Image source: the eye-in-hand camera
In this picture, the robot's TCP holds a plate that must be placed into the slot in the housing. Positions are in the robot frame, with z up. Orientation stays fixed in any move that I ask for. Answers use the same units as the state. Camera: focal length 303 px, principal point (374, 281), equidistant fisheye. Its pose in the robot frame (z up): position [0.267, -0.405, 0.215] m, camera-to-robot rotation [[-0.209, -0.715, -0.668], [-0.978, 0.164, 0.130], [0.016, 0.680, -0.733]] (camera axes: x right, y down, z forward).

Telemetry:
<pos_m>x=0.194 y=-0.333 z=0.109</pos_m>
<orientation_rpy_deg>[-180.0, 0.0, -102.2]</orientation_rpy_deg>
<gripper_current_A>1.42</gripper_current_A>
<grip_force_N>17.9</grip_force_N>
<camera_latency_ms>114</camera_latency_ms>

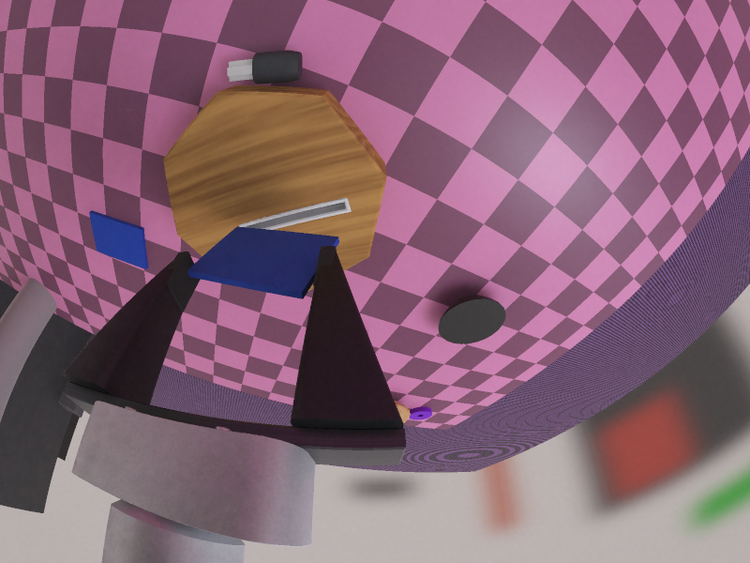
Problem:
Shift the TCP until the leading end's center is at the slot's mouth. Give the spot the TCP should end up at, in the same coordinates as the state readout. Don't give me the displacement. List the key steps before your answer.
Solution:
Now at x=0.194 y=-0.333 z=0.109
Move by x=0.000 y=-0.001 z=-0.015
x: 0.194 + 0.000 = 0.194
y: -0.333 - 0.001 = -0.334
z: 0.109 - 0.015 = 0.094
Answer: x=0.194 y=-0.334 z=0.094
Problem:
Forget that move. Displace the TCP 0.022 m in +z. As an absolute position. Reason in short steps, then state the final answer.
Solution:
Now at x=0.194 y=-0.333 z=0.109
Move by x=0.000 y=0.000 z=0.022
x: 0.194 + 0.000 = 0.194
y: -0.333 + 0.000 = -0.333
z: 0.109 + 0.022 = 0.131
Answer: x=0.194 y=-0.333 z=0.131
